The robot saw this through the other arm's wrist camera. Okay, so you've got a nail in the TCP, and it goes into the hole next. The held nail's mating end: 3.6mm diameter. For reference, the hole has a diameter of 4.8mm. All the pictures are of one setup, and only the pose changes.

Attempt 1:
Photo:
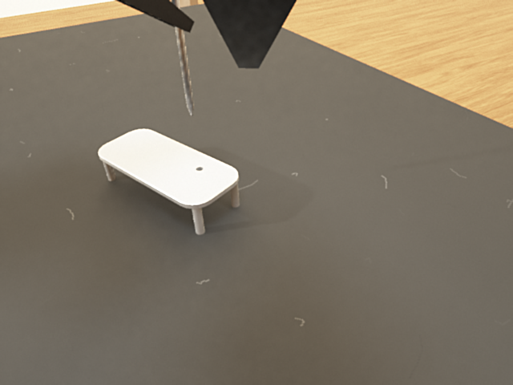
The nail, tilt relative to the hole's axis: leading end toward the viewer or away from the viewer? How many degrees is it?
0°
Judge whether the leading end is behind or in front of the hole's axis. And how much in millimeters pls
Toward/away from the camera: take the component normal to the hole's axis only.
0.0 mm
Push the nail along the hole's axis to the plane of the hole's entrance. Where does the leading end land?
(199, 168)
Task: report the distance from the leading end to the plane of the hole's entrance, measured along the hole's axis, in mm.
33.9

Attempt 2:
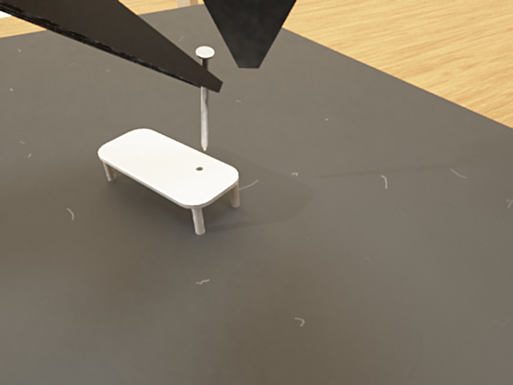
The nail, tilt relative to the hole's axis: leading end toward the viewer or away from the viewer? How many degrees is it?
17° away
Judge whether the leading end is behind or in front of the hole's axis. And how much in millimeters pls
4.3 mm behind
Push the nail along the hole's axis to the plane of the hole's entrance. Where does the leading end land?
(206, 163)
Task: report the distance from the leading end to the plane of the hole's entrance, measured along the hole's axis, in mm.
9.2

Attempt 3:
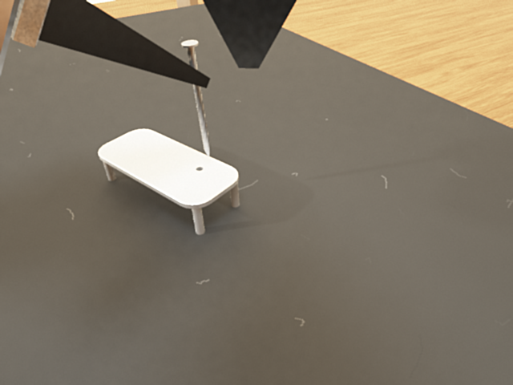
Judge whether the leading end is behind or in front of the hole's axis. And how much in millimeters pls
3.0 mm behind
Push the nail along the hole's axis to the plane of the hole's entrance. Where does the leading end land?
(209, 164)
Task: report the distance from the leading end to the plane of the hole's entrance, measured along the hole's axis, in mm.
5.5

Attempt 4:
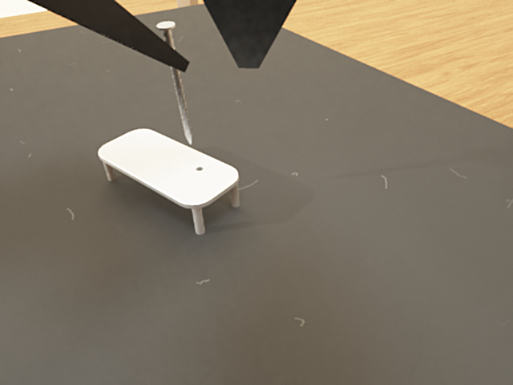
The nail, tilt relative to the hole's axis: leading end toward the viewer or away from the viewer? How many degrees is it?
4° away
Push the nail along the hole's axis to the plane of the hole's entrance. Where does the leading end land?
(194, 169)
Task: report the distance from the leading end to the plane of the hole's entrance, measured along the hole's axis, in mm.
17.0

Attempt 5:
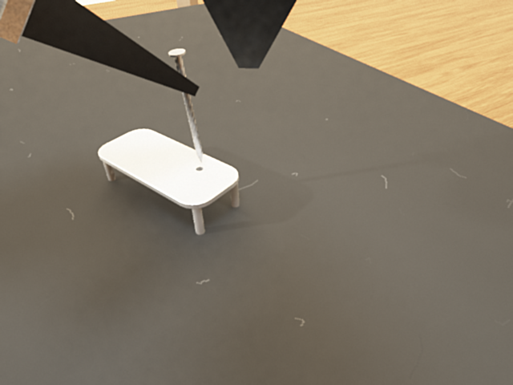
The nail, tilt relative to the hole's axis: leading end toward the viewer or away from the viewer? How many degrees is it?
1° away
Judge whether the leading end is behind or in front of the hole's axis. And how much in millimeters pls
2.6 mm behind
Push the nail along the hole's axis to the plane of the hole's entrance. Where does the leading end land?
(202, 166)
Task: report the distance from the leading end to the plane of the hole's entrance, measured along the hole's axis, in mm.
2.4

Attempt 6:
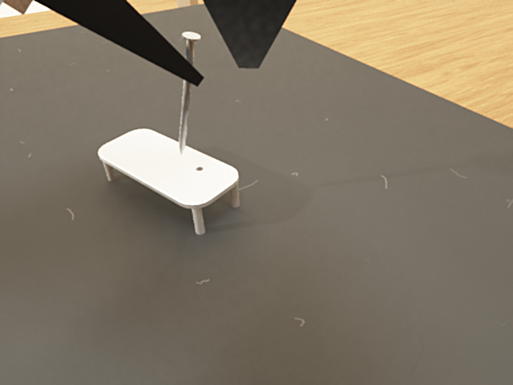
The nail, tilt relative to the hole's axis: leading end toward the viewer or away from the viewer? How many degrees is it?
4° away
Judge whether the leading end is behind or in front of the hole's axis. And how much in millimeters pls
5.3 mm in front
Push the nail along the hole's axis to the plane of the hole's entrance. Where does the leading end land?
(185, 176)
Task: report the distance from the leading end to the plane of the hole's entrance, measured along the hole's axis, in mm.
14.3

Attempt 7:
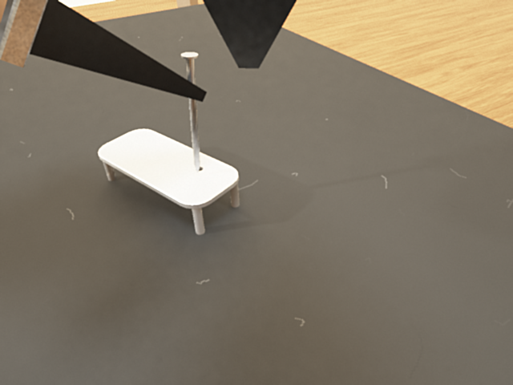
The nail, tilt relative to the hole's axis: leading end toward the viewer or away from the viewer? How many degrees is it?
4° toward
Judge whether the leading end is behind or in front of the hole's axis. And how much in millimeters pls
6.3 mm in front
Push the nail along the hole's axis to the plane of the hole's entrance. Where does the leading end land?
(198, 175)
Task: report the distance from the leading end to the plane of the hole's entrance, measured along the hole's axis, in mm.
2.0

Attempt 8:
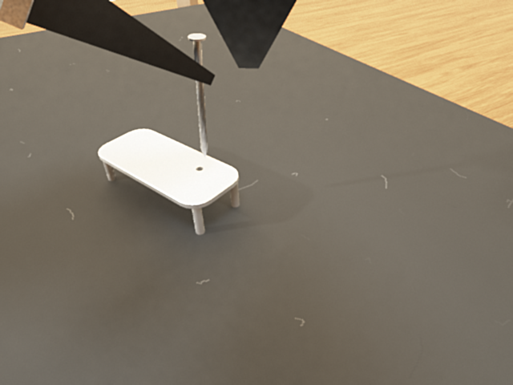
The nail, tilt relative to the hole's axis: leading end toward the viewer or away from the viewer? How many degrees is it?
1° away
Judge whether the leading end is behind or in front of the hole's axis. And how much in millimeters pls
6.8 mm in front
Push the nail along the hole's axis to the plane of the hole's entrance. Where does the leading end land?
(207, 174)
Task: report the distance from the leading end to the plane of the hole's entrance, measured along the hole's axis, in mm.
11.7
